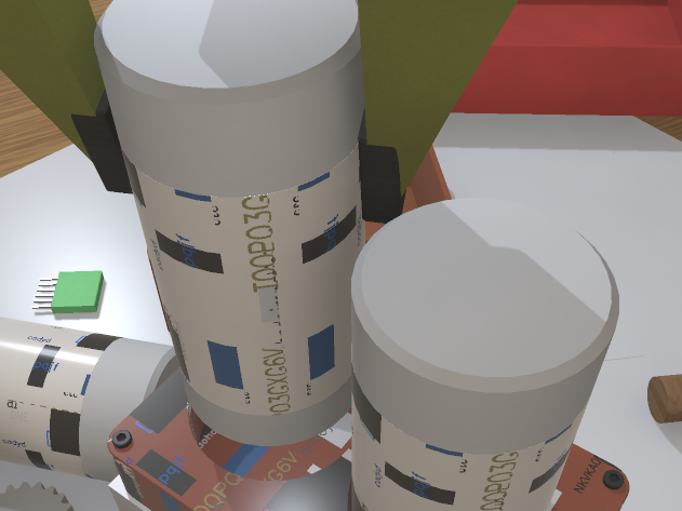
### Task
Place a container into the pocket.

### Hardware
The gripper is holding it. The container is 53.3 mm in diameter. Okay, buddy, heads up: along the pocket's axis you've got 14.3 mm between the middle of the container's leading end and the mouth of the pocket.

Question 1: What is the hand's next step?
It's lined up and straight, so push it straight in.
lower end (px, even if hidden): x=274, y=374
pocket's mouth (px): x=277, y=403
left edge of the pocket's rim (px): x=188, y=414
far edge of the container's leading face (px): x=266, y=314
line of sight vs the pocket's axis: 36°
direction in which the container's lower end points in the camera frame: [0.02, 0.63, 0.78]
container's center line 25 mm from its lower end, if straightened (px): x=267, y=319
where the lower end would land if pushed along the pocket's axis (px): x=277, y=402
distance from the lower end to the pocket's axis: 0.3 mm
